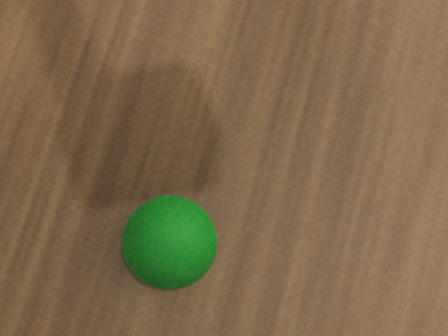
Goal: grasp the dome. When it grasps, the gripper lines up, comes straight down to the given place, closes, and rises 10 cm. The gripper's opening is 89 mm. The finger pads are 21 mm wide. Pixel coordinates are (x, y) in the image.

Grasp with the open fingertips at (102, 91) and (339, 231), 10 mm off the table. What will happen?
The fingers miss it, and close on air.
